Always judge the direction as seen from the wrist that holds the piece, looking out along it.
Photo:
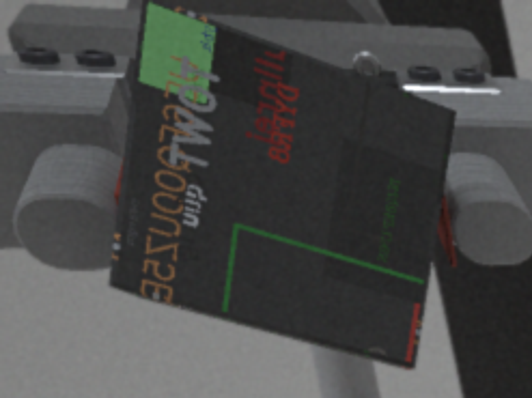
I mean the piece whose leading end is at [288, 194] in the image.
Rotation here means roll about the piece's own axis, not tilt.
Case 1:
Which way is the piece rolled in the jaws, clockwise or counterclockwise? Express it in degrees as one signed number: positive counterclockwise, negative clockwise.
19
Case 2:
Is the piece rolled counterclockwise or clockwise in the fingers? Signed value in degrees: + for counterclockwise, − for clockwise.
19
